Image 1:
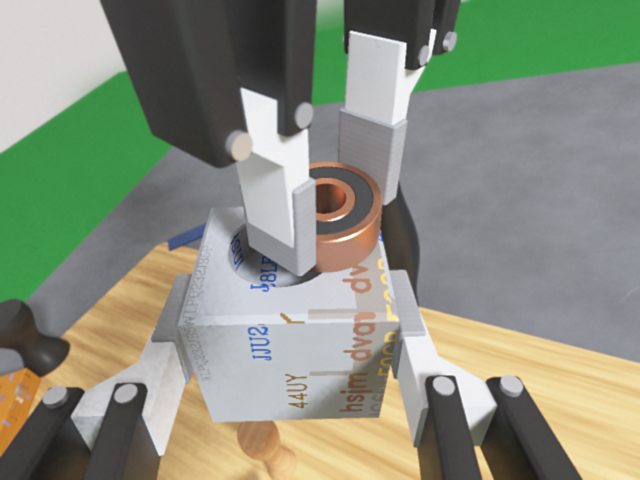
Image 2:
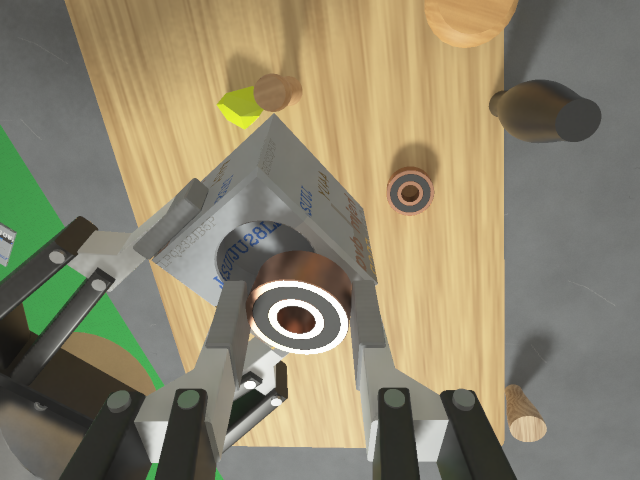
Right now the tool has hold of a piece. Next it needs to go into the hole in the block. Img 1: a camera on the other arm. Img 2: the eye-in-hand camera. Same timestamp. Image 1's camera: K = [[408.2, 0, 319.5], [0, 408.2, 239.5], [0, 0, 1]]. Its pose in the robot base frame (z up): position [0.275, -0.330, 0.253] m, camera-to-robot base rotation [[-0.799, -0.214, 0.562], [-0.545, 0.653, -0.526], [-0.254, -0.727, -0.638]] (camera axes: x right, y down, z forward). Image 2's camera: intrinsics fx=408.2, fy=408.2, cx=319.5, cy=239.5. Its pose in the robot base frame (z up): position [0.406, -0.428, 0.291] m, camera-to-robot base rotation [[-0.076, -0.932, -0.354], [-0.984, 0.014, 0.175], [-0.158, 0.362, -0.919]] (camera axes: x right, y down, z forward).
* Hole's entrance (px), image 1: (281, 246)
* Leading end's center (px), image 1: (327, 230)
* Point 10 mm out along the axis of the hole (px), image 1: (279, 220)
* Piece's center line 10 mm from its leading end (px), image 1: (325, 207)
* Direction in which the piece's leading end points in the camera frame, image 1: [0.06, 0.64, 0.77]
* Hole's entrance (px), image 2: (266, 265)
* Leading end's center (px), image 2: (304, 289)
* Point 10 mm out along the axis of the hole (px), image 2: (263, 284)
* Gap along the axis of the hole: 0.0028 m
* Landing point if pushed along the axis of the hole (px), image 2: (304, 284)
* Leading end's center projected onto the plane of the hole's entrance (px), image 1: (326, 236)
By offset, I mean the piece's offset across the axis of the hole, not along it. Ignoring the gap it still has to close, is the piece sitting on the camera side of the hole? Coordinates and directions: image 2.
No
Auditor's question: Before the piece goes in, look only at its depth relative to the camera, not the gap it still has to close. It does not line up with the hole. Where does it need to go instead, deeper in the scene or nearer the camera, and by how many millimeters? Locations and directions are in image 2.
Nearer the camera, 6.3 mm
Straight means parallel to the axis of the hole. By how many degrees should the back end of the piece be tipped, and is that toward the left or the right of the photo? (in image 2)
8.7°, toward the right.
